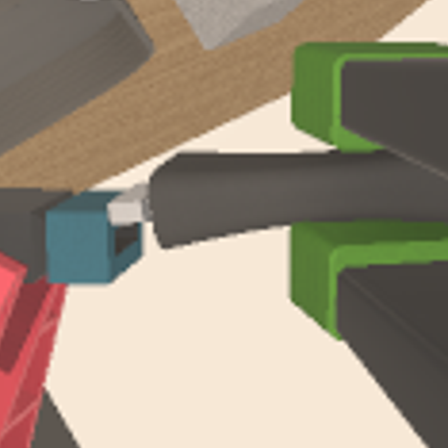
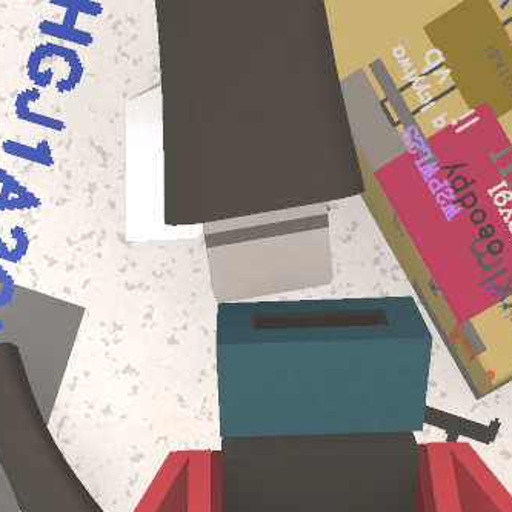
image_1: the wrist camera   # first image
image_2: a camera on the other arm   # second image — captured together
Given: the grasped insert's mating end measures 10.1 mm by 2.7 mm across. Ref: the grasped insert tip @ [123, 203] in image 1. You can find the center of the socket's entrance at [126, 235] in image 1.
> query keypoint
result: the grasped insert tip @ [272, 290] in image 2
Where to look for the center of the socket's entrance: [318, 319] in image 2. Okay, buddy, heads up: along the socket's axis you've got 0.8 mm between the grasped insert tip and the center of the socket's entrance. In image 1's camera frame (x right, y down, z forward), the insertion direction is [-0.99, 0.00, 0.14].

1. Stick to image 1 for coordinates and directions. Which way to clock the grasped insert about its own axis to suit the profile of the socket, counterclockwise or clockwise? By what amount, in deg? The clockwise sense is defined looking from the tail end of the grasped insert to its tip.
5° clockwise

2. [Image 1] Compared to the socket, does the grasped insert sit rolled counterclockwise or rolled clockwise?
Counterclockwise

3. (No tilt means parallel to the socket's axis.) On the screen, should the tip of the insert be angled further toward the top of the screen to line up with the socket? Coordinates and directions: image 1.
Yes

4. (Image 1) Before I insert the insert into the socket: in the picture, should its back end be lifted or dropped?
Dropped

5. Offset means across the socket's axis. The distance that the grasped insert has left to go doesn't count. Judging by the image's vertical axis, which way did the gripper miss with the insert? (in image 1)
Up

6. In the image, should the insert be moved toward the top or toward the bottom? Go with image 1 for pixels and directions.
Bottom

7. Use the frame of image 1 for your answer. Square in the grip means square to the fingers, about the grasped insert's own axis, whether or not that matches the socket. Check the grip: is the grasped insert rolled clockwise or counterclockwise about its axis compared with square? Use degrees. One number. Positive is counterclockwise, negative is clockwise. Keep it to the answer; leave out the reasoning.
6

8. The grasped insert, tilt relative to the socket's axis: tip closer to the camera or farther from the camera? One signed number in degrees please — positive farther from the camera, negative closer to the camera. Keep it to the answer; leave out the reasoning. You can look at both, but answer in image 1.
8

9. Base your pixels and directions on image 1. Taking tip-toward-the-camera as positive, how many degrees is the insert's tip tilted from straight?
-8 degrees

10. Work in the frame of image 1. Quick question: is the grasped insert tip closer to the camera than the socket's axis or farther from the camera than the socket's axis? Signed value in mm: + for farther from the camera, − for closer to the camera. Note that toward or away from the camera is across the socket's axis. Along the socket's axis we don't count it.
-4.5

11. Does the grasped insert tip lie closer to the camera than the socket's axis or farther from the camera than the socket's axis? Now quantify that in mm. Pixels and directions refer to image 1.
4.5 mm closer
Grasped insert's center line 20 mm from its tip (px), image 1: [269, 190]
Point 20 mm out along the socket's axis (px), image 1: [274, 236]
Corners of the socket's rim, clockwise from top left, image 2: [255, 315], [379, 310], [385, 323], [256, 328]
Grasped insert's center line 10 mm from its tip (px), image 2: [257, 164]
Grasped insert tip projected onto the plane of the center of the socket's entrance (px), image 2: [272, 299]
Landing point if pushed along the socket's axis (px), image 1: [117, 203]

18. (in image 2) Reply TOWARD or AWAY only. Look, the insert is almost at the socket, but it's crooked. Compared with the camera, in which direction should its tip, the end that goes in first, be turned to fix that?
AWAY

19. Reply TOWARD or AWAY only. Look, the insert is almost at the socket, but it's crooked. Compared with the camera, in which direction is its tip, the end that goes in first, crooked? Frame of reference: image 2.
TOWARD
